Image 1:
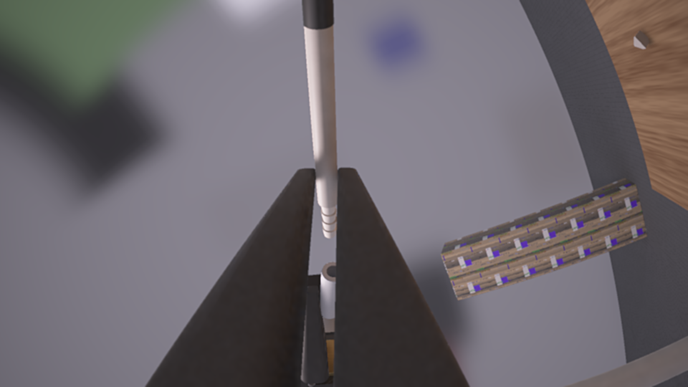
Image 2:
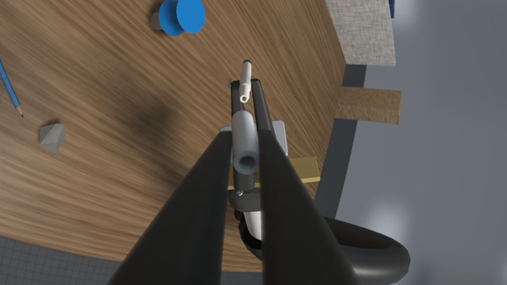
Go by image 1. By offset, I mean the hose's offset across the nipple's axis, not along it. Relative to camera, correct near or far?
Far

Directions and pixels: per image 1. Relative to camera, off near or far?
Near

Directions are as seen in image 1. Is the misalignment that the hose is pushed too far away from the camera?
No

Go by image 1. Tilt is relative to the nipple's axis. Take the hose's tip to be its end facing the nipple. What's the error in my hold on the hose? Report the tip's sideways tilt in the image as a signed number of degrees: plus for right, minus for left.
5°

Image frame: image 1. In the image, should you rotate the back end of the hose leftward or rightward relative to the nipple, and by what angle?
Rightward, 5°

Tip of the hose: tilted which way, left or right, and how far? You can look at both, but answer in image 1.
5° to the right
